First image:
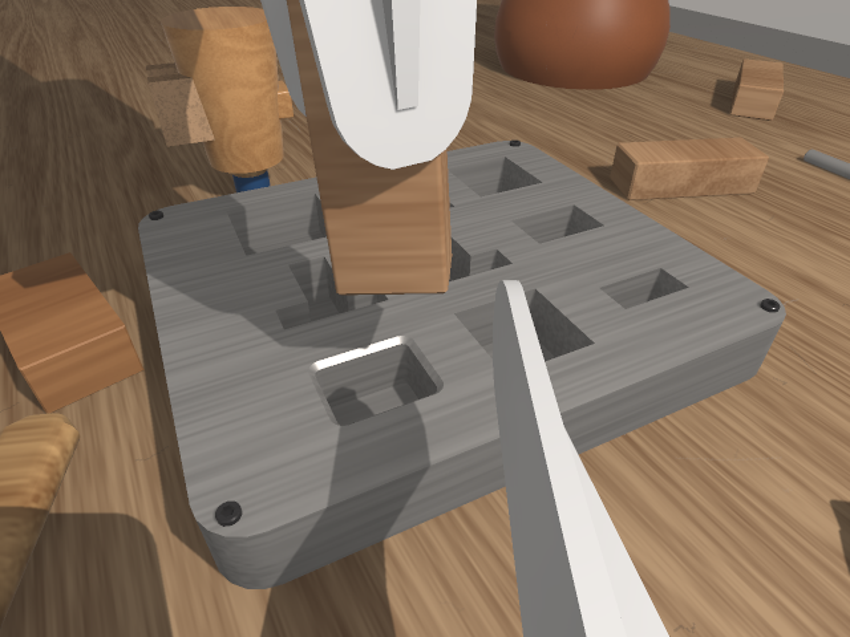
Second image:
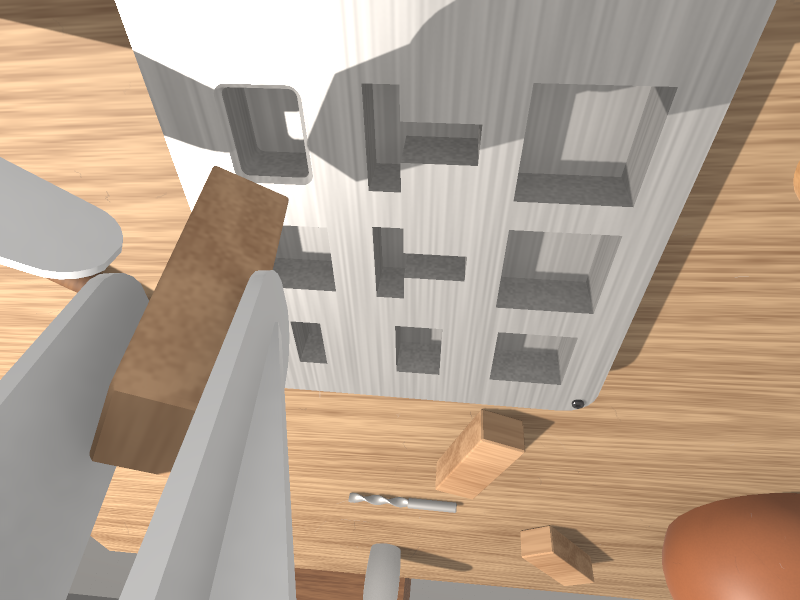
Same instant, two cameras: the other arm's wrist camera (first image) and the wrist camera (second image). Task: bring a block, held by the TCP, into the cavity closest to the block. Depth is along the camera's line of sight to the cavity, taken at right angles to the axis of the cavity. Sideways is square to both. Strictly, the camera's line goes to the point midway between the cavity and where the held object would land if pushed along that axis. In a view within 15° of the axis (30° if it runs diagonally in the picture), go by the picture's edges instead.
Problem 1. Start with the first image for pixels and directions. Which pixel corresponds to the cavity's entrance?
(375, 377)

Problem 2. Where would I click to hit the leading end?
(396, 276)

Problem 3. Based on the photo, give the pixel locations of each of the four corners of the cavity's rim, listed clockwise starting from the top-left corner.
(312, 367), (405, 337), (440, 387), (339, 423)

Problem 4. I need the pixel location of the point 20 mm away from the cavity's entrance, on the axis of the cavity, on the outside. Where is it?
(369, 298)

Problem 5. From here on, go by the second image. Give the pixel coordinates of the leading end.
(237, 217)

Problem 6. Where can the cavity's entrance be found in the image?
(265, 137)

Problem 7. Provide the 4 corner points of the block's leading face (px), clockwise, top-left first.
(217, 167), (286, 197), (255, 260), (192, 235)

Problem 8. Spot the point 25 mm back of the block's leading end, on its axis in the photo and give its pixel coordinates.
(207, 302)

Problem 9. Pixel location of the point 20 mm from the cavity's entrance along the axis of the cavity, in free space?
(235, 183)

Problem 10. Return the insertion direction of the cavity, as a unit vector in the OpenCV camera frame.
[0.11, -0.69, 0.71]

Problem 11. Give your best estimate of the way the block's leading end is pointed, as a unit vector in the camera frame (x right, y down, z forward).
[-0.03, -0.69, 0.72]

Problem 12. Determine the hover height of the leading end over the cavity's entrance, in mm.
23.3

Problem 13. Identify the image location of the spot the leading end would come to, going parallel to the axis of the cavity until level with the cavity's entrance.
(271, 160)

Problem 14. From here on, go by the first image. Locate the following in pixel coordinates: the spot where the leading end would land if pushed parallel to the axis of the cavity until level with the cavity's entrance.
(400, 368)

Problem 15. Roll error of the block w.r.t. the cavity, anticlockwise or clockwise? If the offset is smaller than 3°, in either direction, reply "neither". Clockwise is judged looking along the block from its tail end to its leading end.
Clockwise

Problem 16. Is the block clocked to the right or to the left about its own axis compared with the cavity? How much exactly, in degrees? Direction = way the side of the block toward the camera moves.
31° left

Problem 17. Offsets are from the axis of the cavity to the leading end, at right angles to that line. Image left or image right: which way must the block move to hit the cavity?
Image left

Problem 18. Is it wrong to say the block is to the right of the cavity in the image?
No

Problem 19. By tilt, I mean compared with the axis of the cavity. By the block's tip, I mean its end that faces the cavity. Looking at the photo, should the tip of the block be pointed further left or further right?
It should be pointed further left.

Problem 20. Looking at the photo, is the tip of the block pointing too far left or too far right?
It's pointing too far right.

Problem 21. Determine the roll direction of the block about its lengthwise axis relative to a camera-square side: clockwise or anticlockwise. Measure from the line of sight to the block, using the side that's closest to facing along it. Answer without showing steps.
Clockwise

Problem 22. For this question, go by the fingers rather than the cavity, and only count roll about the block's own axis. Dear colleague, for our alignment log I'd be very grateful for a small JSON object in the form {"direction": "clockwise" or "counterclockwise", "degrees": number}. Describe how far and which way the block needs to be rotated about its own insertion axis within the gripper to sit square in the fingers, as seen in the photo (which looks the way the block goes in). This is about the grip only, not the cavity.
{"direction": "counterclockwise", "degrees": 31}

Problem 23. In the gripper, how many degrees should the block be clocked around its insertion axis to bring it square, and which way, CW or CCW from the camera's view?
31° CCW

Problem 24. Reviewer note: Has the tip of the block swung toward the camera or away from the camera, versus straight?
The tip has swung 7° toward the camera.
